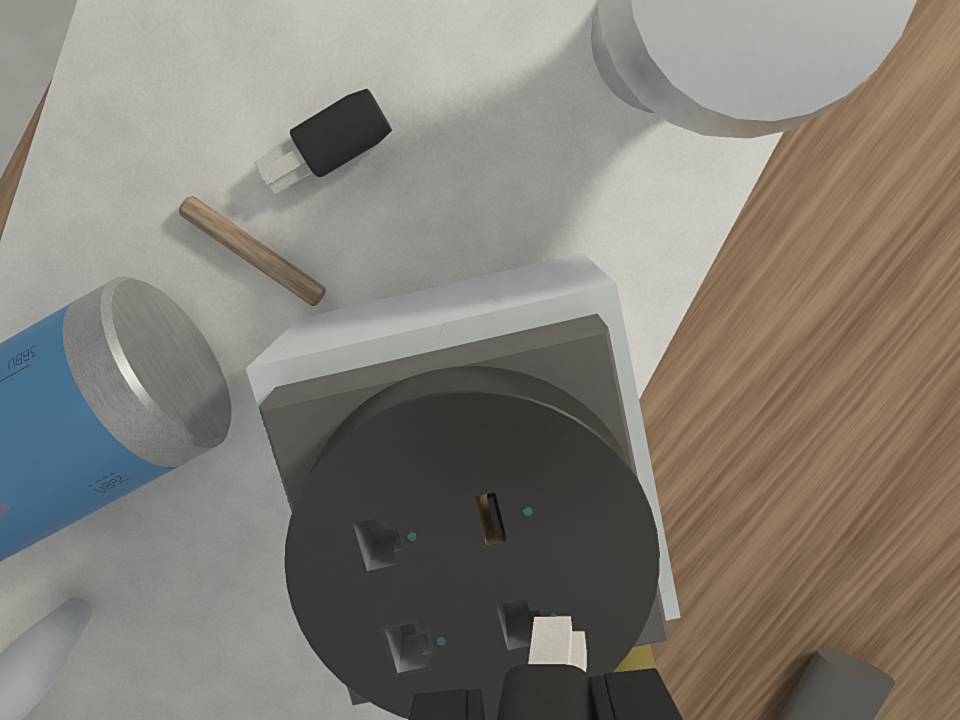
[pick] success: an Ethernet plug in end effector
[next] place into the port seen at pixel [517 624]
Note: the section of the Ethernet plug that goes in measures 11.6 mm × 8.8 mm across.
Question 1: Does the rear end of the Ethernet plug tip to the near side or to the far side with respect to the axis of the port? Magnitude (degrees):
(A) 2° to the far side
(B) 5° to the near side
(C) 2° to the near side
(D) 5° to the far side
D
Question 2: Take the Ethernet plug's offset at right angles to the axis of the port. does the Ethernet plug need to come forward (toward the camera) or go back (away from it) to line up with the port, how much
back, 20.1 mm
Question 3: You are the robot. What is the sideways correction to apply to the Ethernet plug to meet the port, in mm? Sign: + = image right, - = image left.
-7.4 mm
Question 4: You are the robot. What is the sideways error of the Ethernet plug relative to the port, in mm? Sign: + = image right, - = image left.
+7.4 mm
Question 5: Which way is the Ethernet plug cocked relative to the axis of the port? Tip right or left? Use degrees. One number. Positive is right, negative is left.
10
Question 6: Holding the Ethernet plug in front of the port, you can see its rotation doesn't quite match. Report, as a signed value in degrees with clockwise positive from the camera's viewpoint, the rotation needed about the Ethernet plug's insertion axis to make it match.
-6 degrees
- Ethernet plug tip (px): [555, 641]
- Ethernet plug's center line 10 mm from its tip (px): [552, 681]
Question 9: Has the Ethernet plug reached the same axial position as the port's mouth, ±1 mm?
No
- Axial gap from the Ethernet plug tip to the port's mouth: 38.3 mm
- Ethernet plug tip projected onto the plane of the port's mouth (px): [539, 544]
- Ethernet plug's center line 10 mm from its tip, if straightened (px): [561, 676]
